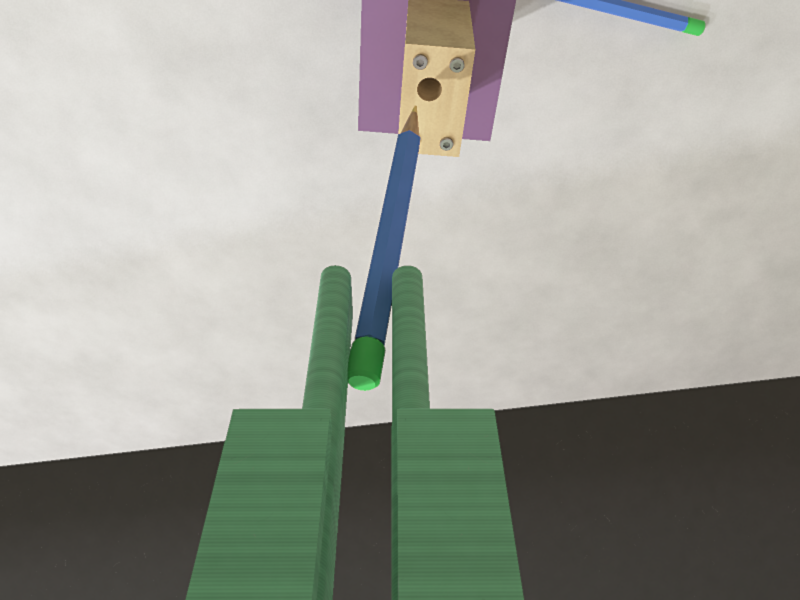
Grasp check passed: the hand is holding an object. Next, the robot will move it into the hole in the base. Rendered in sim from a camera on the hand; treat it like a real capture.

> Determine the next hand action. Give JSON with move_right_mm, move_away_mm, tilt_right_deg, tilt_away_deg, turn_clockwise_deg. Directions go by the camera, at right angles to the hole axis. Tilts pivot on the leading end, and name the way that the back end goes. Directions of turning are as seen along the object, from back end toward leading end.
{"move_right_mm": 4.7, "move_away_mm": -0.1, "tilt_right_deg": 6, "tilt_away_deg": -7, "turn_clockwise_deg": 0}

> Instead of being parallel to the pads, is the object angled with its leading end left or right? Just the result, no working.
right
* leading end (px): (415, 106)
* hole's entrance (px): (429, 89)
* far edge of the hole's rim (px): (429, 101)
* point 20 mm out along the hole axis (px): (429, 116)
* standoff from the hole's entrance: 0.0128 m
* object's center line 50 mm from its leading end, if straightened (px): (412, 188)
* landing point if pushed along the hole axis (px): (416, 89)
